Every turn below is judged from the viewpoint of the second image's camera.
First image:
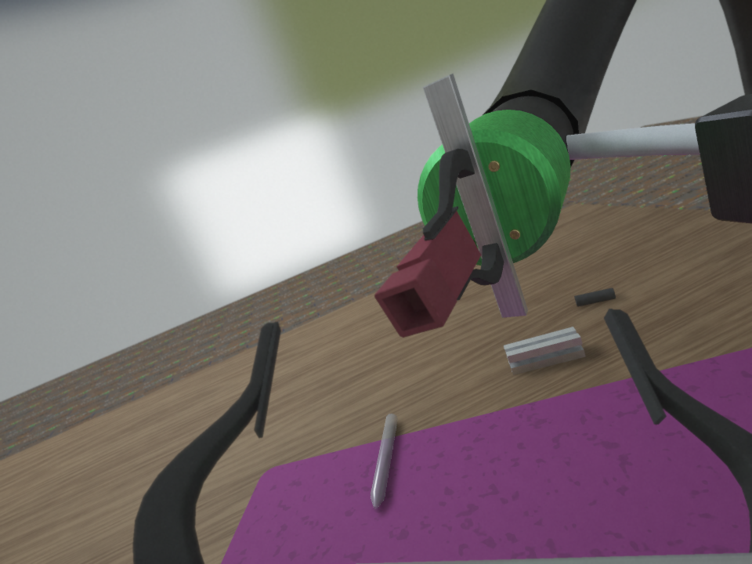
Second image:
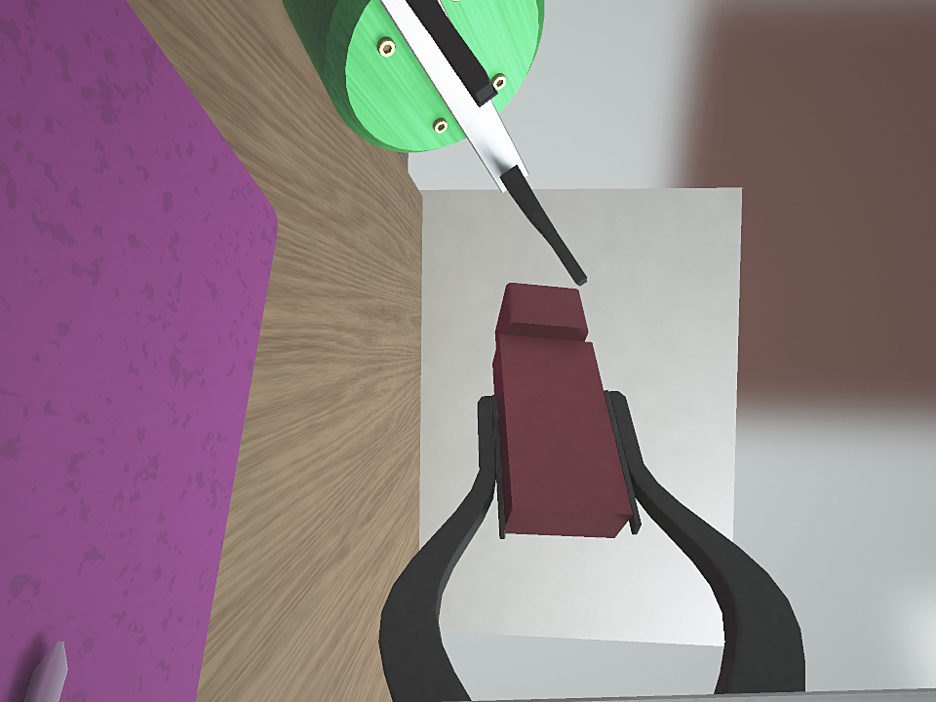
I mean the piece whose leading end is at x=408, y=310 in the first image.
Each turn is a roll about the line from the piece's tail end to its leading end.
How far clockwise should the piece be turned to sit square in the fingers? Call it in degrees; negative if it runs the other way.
-10

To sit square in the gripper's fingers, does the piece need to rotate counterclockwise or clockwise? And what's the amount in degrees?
10° counterclockwise

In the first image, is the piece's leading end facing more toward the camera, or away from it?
Toward
